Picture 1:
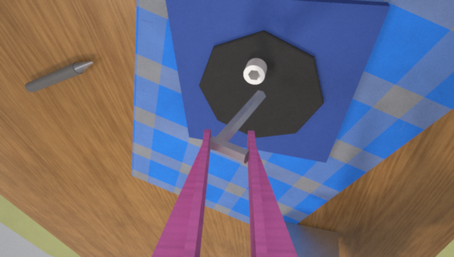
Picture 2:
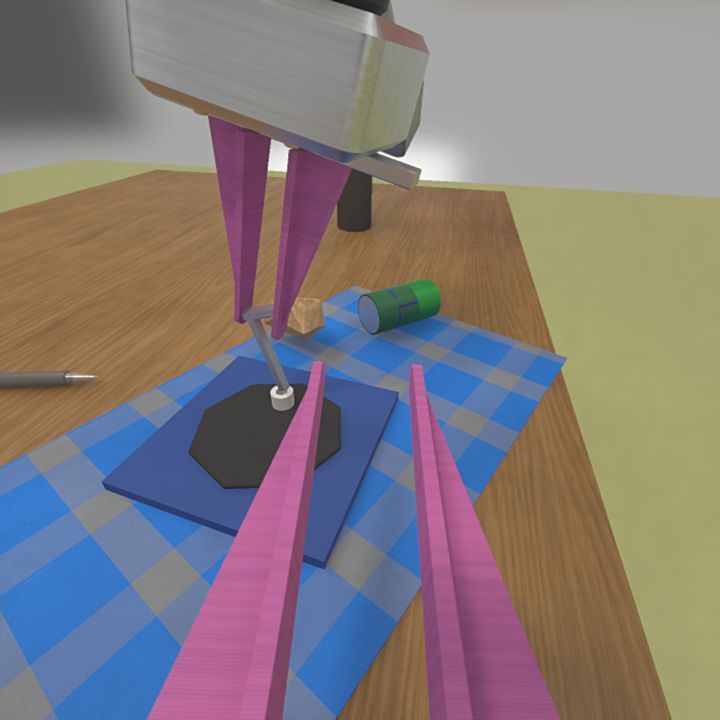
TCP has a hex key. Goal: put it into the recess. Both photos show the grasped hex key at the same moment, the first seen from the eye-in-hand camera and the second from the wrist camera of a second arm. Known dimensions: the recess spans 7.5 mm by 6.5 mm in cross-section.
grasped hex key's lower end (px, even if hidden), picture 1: (261, 94)
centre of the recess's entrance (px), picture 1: (253, 75)
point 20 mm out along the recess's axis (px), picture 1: (247, 94)
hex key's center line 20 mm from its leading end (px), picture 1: (244, 113)
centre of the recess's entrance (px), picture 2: (281, 391)
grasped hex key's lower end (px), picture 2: (284, 388)
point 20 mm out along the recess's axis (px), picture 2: (278, 363)
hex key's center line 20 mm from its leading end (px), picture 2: (270, 357)
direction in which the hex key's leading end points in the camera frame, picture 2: [0.26, 0.84, 0.48]
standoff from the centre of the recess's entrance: 9.1 mm
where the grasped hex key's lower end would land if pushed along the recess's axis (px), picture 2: (285, 400)
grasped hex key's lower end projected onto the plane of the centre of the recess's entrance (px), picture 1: (263, 86)
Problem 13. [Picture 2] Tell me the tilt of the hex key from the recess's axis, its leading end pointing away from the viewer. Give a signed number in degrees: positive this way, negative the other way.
-9
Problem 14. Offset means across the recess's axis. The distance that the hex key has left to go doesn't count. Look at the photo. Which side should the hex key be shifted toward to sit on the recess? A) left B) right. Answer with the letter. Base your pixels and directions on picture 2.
A
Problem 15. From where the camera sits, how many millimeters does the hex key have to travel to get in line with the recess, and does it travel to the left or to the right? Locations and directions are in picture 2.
1.6 mm, to the left
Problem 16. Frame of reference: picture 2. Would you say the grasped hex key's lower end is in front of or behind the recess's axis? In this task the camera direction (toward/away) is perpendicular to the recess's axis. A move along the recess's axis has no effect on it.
in front
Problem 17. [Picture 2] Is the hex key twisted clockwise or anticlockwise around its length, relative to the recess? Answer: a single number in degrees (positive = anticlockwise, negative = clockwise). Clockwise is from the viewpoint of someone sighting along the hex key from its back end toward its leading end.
+4
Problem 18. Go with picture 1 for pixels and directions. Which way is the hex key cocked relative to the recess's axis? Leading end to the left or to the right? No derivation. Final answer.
right
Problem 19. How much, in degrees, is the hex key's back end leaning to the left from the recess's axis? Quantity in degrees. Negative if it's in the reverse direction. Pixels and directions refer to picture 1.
+16
